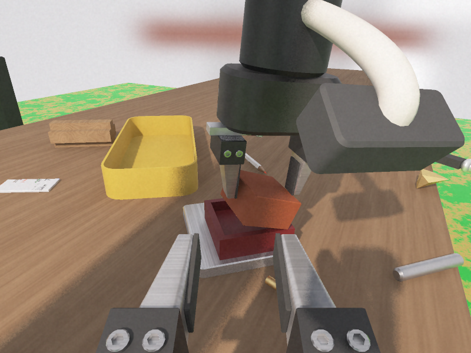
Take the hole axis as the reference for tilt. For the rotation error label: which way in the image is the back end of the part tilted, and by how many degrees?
Right, 21°

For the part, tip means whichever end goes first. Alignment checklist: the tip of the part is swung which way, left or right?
left

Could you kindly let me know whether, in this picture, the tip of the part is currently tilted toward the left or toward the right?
The tip is tilted toward the left.

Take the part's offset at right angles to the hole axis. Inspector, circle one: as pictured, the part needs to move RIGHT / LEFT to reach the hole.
Left

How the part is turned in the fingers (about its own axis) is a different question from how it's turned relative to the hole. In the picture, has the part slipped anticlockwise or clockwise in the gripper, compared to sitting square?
anticlockwise

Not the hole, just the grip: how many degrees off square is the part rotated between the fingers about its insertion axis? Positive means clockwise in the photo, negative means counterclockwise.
-10°

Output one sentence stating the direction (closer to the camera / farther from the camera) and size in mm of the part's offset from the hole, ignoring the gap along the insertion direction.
The part is 12.5 mm closer to the camera.

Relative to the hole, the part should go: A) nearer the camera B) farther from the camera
B

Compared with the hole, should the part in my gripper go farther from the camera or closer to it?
It should go farther from the camera.

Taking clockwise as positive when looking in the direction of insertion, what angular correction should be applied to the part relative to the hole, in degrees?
10°

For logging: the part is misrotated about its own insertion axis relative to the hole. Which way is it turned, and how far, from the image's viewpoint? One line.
counterclockwise 10 degrees

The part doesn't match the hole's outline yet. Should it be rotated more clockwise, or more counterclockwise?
It should be rotated more clockwise.

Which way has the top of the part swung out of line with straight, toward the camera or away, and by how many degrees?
Away from the camera, 6°
